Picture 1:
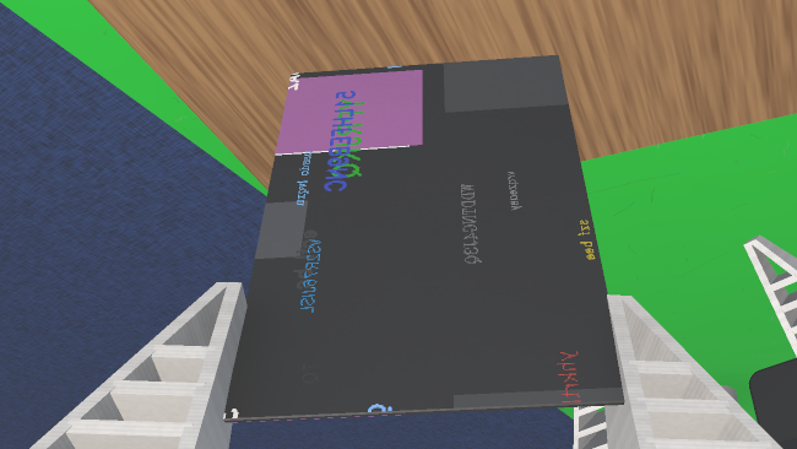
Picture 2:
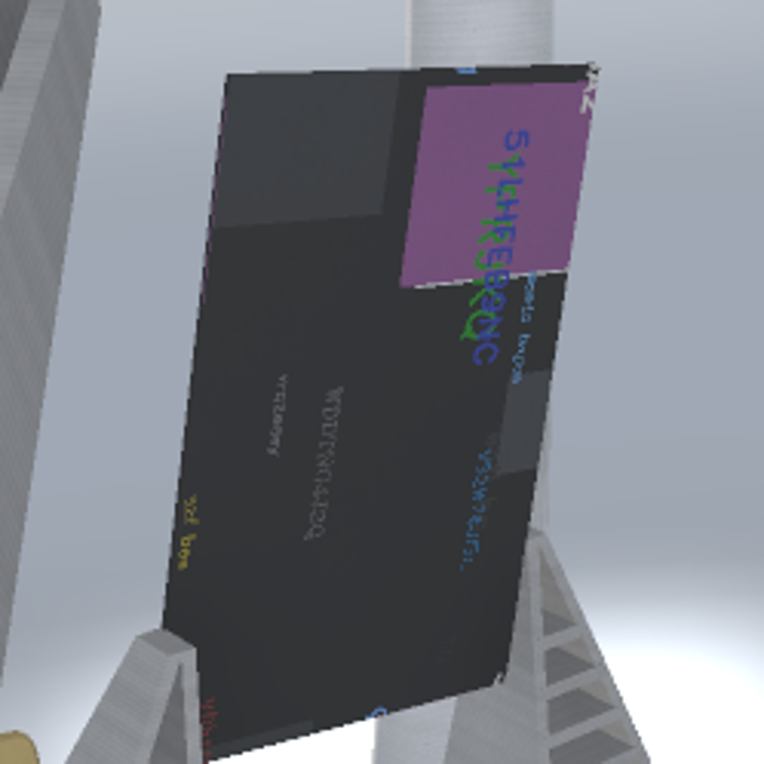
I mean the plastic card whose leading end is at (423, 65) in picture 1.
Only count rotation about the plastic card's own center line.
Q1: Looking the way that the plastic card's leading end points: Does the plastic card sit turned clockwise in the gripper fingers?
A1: No

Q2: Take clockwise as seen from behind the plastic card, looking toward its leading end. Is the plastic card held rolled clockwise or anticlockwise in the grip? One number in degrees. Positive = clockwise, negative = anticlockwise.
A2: -6

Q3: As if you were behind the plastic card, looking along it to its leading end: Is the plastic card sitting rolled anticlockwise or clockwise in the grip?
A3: Anticlockwise
